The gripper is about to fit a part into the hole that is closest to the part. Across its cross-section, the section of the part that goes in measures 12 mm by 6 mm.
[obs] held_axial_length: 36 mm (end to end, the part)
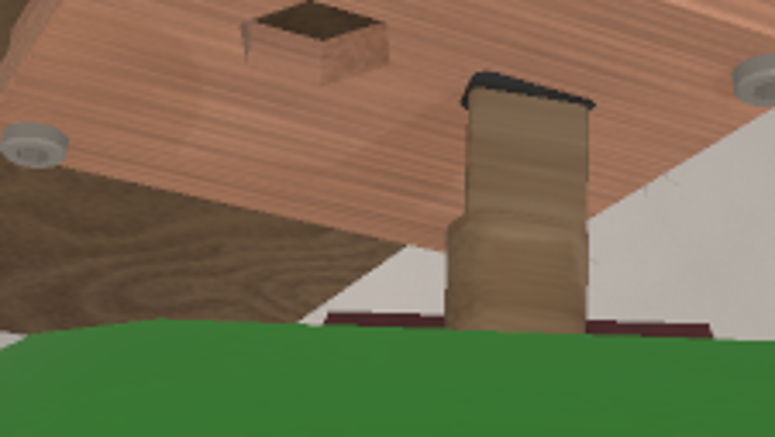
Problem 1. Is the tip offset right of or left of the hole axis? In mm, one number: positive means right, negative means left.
0.0
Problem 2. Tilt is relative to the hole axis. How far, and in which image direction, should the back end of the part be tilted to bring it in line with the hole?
3° to the right
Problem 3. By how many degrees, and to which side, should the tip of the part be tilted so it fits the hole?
3° to the left
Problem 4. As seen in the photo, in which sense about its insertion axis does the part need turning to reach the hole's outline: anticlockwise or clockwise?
clockwise
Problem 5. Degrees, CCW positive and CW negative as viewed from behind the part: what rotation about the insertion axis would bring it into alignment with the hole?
-14°
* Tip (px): [520, 108]
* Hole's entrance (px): [520, 102]
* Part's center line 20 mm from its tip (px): [516, 303]
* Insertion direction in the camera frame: [0.02, -0.90, 0.43]
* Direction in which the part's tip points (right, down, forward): [0.07, -0.92, 0.38]
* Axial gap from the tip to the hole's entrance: 0.6 mm
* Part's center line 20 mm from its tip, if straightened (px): [527, 299]
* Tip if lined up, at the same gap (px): [520, 108]
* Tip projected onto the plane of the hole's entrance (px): [520, 102]
